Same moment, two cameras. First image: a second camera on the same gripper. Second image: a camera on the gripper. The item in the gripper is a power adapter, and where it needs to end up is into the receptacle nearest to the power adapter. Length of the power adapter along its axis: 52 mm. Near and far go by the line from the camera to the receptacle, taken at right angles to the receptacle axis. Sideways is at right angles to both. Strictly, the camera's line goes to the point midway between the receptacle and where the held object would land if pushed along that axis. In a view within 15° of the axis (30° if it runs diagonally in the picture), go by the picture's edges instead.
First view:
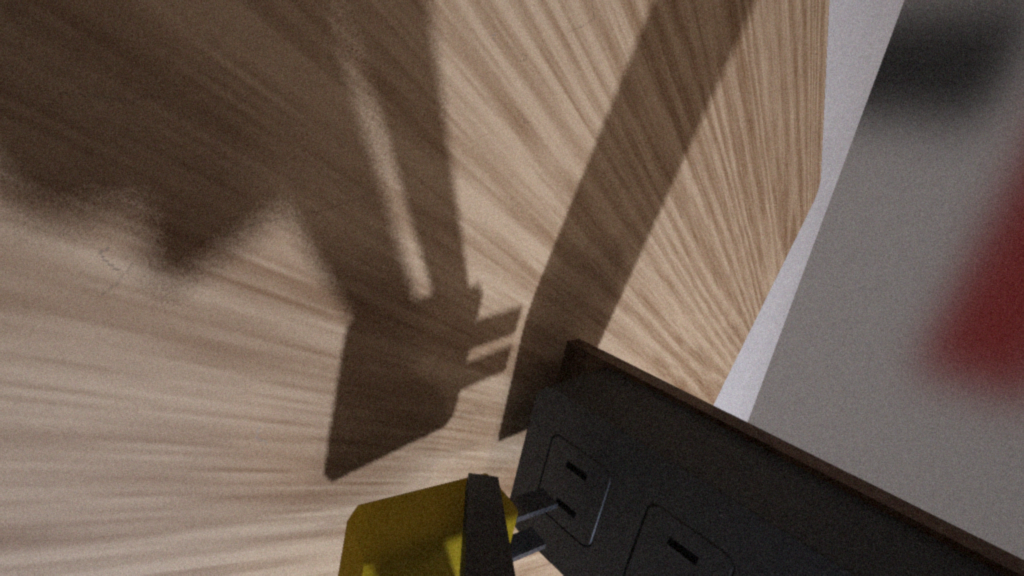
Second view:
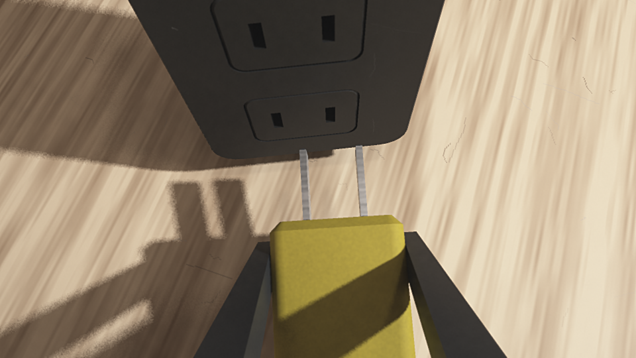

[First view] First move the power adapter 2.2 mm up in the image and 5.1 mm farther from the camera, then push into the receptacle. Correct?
No. That move goes the wrong way. Tilt the power adapter's back end 10° down in the image and 3° closer to the camera, pivoting on its leading end. Shift the power adapter 2.2 mm up in the image and 5.1 mm closer to the camera. Then push it straight in.
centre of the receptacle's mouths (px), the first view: (570, 489)
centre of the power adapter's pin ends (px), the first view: (544, 517)
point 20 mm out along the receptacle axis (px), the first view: (522, 521)
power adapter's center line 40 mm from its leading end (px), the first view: (403, 569)
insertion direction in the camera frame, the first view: [0.68, -0.05, 0.73]
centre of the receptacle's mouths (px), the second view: (303, 117)
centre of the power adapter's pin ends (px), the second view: (331, 149)
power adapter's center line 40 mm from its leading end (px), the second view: (342, 329)
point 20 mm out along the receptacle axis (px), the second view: (311, 196)
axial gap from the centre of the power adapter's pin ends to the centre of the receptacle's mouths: 8.8 mm
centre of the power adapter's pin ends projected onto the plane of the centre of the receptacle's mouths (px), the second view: (327, 116)
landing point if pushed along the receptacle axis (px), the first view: (564, 504)
